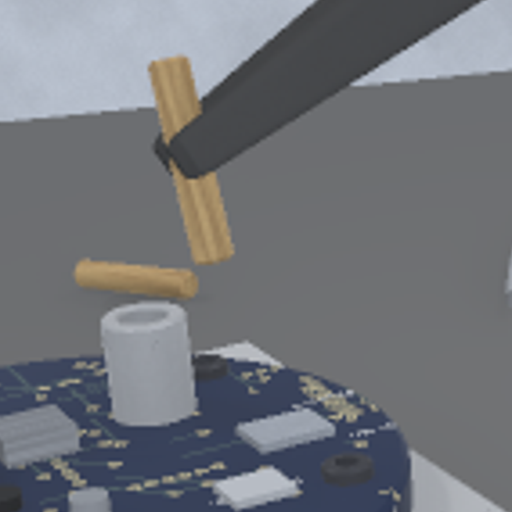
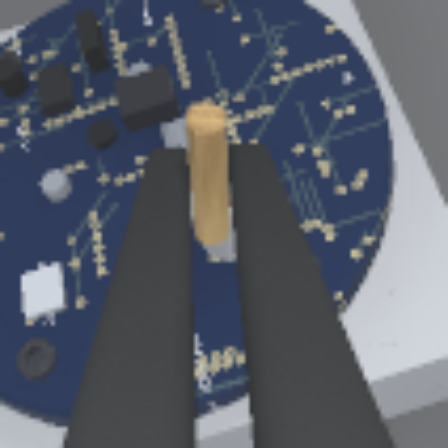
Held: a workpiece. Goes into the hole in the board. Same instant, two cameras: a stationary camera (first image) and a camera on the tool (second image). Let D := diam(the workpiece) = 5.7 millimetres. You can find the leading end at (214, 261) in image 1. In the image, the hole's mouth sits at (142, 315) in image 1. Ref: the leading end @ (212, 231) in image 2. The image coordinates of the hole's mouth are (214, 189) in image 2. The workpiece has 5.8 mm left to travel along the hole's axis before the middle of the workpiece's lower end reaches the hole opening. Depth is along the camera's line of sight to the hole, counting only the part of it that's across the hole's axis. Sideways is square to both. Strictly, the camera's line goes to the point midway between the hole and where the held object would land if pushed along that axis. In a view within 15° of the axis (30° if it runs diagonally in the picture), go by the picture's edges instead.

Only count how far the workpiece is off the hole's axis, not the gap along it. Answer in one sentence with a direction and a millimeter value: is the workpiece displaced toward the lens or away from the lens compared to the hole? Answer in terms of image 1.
It is displaced 2.3 mm away from the lens.

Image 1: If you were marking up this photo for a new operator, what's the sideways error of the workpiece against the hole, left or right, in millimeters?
Right, 10.8 mm

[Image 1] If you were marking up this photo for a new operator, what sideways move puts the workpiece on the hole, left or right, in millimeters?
Left, 10.8 mm

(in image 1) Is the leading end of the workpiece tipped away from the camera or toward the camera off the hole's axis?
Toward

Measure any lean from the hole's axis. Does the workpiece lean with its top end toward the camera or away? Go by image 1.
away

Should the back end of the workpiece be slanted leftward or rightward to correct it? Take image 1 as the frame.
It should be slanted rightward.

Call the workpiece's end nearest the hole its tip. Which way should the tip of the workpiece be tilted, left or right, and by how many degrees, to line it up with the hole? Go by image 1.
Left, 6.4 degrees
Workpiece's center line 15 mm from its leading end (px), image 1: (189, 154)
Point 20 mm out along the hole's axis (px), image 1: (123, 173)
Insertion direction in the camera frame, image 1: [0.09, 0.89, 0.45]
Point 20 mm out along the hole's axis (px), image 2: (185, 123)
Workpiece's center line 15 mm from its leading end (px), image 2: (209, 172)
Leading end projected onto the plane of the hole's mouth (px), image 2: (220, 248)
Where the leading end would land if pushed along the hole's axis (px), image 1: (219, 301)

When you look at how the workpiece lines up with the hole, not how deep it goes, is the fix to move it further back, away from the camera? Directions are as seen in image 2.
Yes
